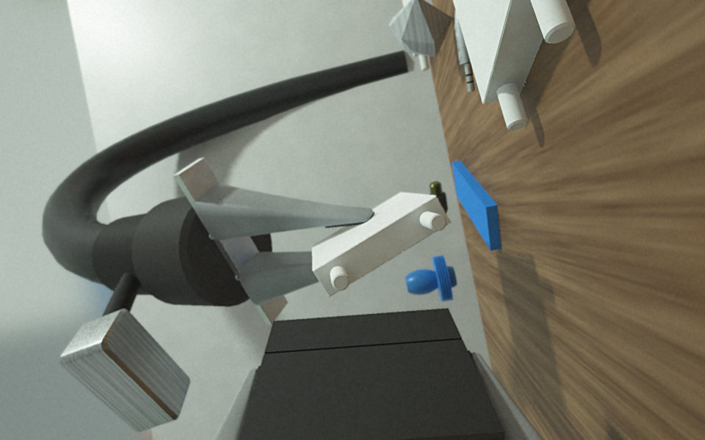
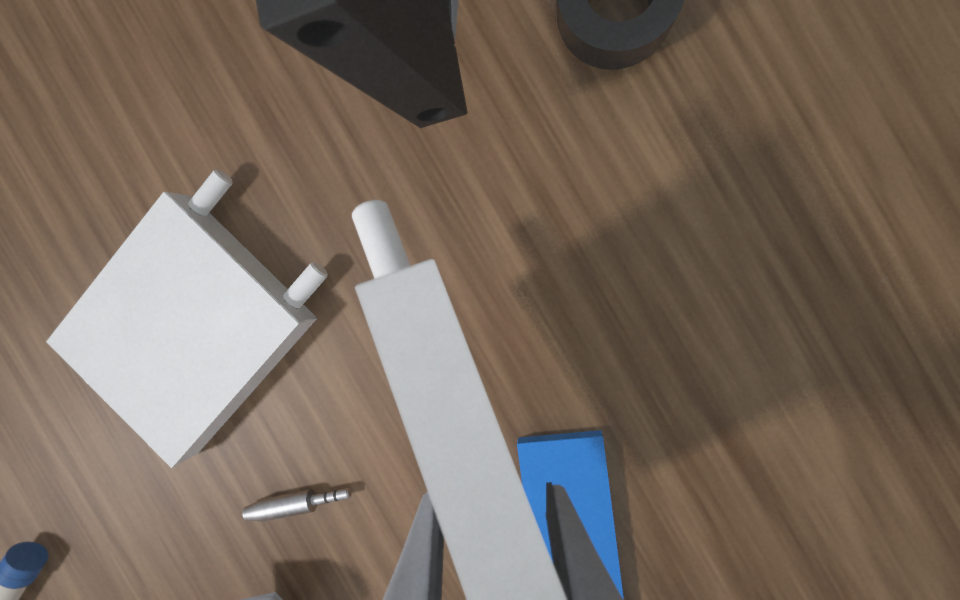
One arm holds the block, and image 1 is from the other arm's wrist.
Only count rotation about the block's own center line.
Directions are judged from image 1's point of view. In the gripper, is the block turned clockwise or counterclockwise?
Counterclockwise
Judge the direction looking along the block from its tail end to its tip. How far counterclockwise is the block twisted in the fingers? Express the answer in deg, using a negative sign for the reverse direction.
-6
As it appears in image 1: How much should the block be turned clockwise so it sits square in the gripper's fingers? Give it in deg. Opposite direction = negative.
+6
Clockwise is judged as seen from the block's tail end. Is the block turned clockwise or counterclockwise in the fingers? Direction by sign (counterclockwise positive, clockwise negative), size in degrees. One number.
-6
